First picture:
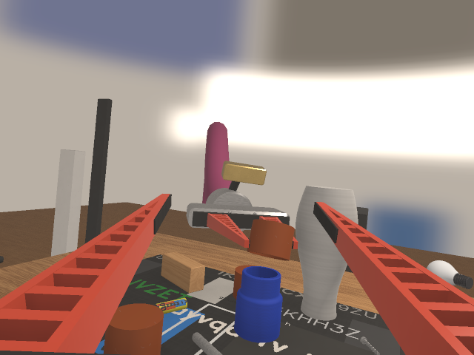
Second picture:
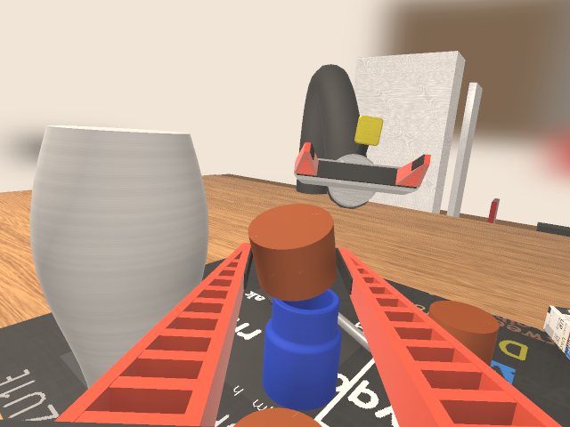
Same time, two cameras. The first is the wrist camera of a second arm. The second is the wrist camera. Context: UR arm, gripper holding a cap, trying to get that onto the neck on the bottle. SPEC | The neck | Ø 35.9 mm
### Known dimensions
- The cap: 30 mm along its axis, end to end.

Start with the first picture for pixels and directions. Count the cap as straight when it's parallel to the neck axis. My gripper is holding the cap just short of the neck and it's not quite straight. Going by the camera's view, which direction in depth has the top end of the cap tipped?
Away from the camera
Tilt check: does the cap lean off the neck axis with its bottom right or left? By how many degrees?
6° left
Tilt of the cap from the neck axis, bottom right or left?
Left
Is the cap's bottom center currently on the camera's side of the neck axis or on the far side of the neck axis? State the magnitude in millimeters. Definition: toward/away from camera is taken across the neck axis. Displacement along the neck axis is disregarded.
5.0 mm to the far side
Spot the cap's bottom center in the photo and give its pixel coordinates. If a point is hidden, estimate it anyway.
(267, 256)
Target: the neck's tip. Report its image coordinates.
(261, 272)
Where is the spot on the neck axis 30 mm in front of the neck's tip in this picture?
(264, 239)
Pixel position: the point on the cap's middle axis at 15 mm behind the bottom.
(270, 240)
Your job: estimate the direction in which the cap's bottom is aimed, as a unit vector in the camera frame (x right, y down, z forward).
[-0.22, 0.93, -0.31]
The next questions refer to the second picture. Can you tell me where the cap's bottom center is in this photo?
(297, 273)
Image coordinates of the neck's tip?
(306, 296)
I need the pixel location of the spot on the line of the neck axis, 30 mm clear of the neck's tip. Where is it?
(310, 242)
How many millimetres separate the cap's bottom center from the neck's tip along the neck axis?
14.2 mm
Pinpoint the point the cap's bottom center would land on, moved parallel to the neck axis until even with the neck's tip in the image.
(295, 298)
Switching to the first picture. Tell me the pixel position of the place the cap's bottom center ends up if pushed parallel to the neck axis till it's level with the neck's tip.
(266, 271)
